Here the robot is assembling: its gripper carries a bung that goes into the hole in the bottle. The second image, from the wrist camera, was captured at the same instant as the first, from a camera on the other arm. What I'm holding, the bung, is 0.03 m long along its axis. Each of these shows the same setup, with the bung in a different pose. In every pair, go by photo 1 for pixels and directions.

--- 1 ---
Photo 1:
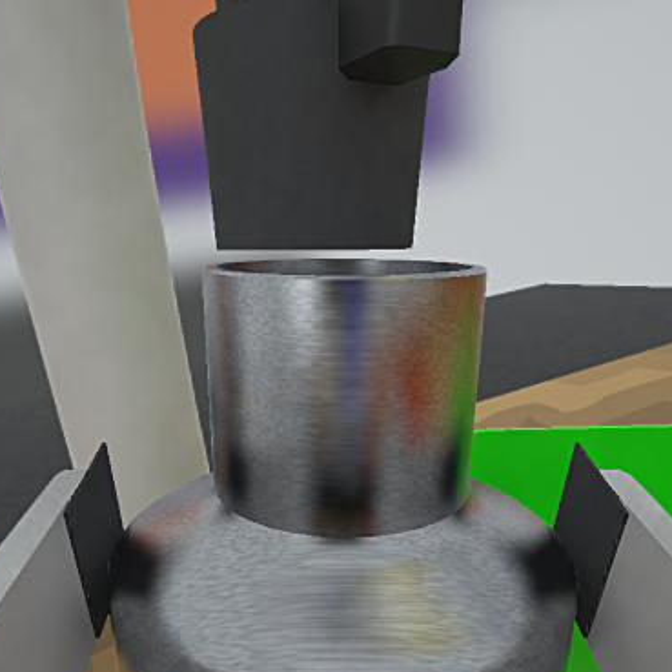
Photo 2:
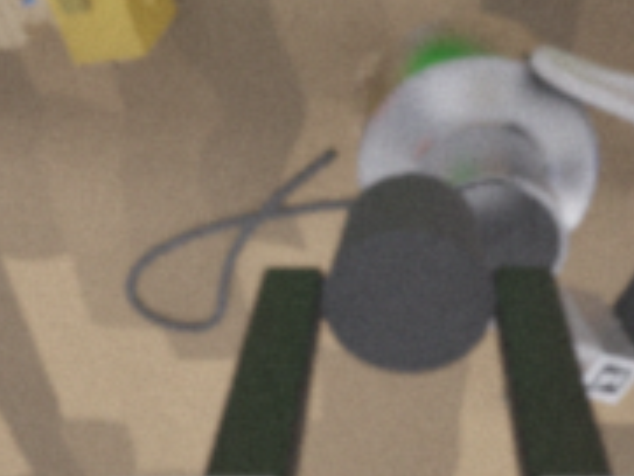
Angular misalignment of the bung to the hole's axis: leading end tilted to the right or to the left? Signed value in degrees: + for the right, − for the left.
0
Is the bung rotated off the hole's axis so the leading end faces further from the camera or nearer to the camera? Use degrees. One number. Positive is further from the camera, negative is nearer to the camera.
-1
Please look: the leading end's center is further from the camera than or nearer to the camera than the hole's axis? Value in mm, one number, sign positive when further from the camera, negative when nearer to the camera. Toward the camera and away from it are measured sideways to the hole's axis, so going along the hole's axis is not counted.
20

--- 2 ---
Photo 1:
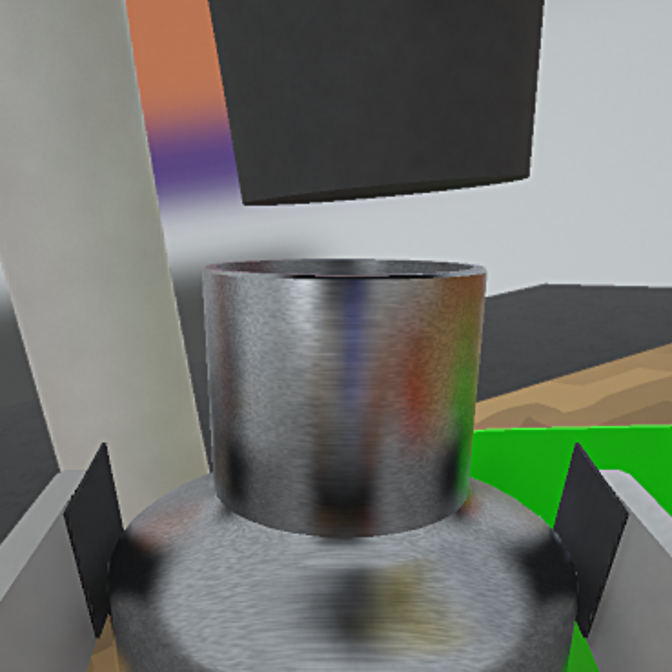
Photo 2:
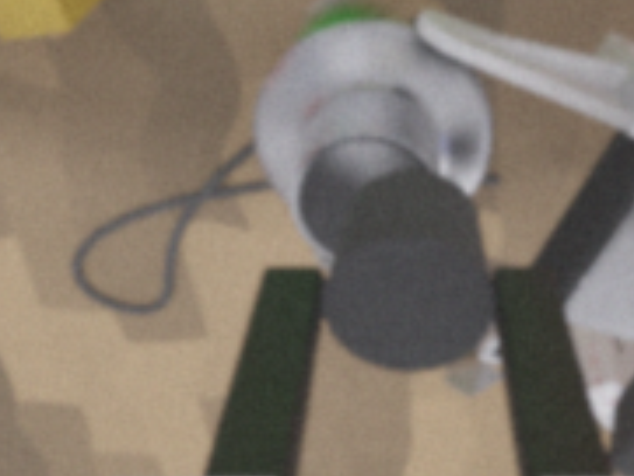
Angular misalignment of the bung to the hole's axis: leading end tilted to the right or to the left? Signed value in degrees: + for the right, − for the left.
5
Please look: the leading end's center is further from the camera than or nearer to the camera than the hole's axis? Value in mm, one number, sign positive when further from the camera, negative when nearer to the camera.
-10

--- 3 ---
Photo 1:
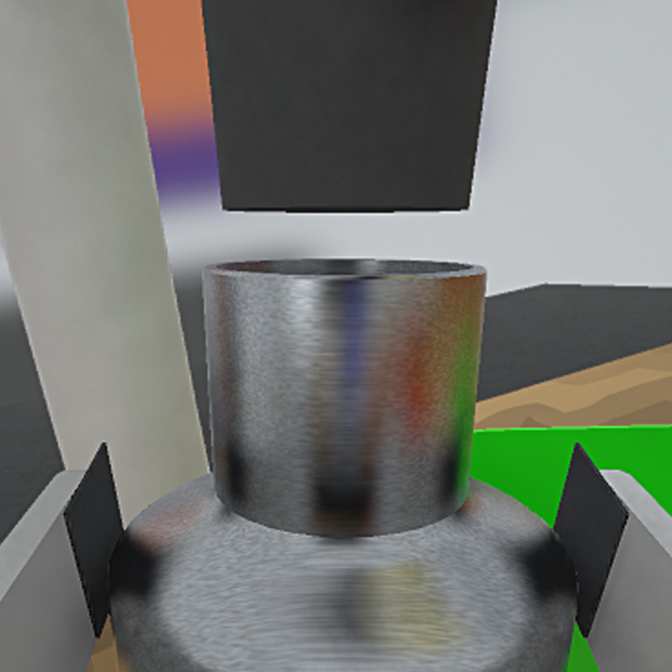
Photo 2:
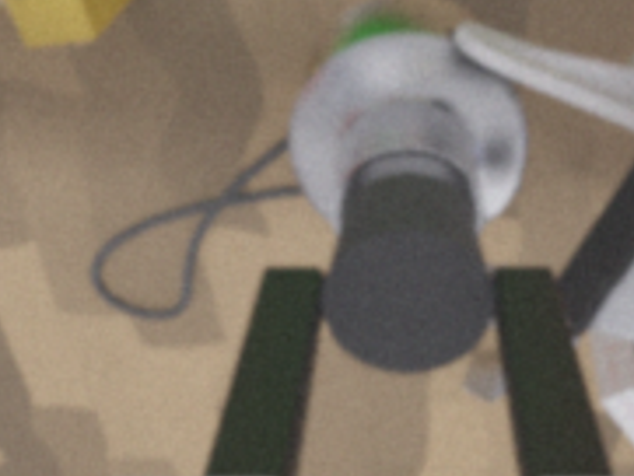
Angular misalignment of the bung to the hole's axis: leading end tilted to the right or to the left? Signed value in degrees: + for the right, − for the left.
0
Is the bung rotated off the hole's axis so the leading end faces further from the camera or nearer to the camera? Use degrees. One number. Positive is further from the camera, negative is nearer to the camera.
0
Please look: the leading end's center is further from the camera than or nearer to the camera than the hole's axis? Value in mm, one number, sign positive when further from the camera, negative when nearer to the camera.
0

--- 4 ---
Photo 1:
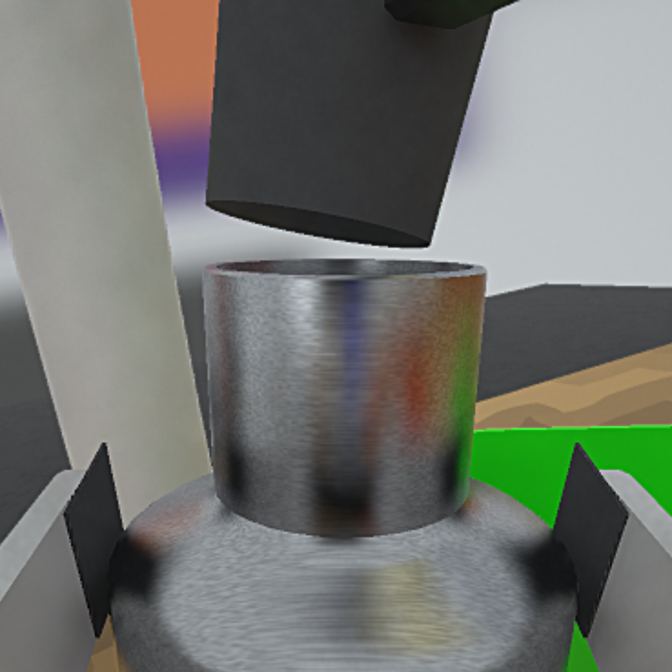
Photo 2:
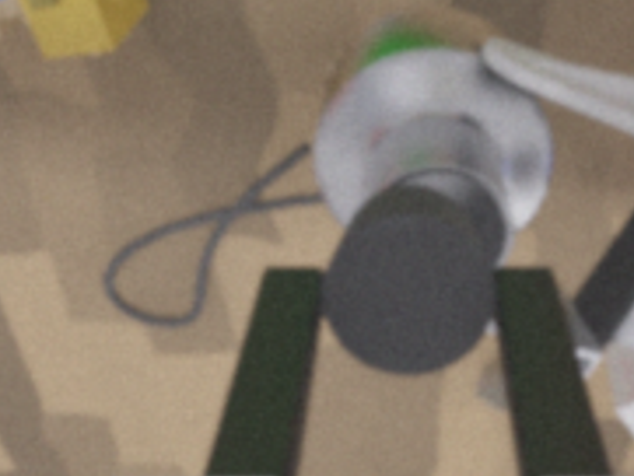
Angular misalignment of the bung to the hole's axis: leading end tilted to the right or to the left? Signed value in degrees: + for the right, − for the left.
-10
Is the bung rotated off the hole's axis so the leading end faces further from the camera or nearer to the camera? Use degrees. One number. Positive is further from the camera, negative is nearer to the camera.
-6
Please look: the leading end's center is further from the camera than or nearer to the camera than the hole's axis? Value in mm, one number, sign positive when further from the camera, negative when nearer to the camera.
6

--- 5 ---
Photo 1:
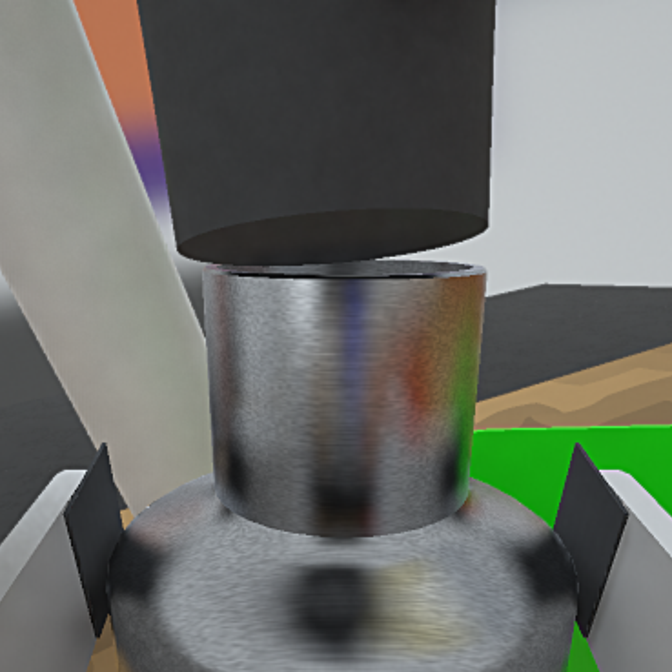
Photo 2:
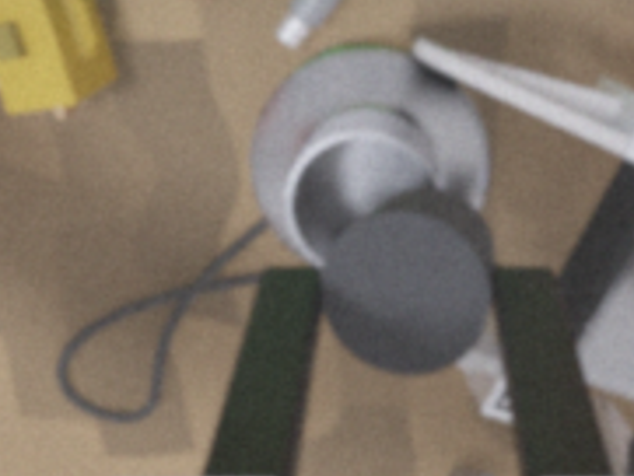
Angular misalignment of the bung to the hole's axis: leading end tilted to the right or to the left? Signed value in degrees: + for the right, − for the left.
5
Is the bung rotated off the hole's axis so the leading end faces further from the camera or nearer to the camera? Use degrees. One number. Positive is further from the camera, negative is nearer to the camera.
-10
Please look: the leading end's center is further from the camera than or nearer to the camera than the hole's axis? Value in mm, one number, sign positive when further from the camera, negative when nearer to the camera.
-19
